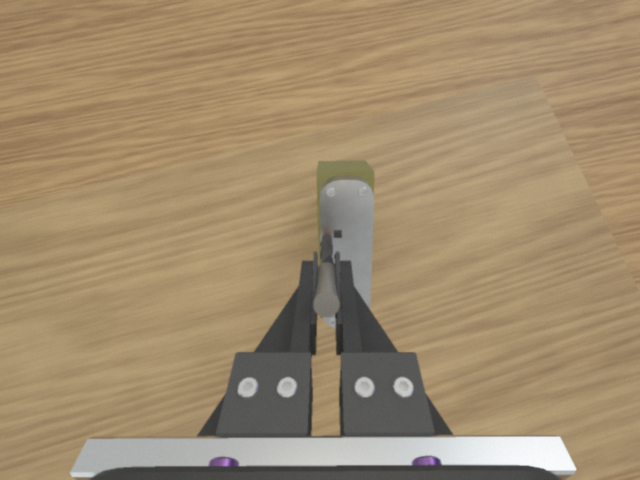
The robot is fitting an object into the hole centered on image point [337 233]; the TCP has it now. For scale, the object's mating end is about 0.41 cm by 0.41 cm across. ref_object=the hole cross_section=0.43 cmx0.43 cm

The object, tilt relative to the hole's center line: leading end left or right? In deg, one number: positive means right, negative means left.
-1

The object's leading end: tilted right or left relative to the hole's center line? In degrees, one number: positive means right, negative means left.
-1

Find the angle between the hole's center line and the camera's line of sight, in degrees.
21°

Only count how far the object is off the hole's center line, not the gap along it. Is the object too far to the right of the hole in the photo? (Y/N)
N

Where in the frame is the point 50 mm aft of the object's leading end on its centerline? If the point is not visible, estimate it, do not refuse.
[326, 265]

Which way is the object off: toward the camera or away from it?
Away from the camera, 1.0 mm.

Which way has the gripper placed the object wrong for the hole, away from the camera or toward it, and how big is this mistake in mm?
Away from the camera, 1.0 mm.

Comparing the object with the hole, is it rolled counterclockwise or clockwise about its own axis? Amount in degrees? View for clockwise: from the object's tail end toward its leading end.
Can't tell exactly from this view: probably between 23° clockwise and 8° counterclockwise. A closer look or another angle would help.

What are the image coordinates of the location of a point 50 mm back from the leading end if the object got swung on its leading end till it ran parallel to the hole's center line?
[326, 288]

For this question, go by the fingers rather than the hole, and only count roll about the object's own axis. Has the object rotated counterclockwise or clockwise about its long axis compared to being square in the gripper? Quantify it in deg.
Can't tell exactly from this view: somewhere between 24° clockwise and 7° counterclockwise. A closer look or another angle would help.

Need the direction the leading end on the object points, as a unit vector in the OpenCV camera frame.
[-0.01, -0.17, 0.98]

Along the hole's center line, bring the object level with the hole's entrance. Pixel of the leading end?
[326, 236]

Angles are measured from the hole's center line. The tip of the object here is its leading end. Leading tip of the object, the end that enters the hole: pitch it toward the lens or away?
Toward the lens

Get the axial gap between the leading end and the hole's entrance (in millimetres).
0.5 mm
